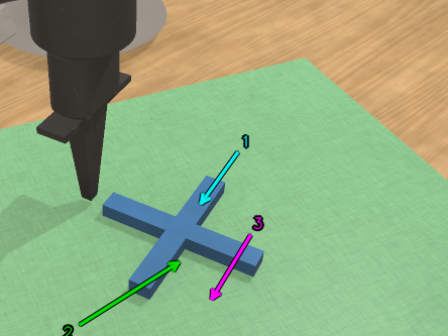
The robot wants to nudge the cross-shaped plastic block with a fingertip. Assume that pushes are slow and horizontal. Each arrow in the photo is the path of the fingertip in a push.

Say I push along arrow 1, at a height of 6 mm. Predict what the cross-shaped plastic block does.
It slides along with almost no turn.
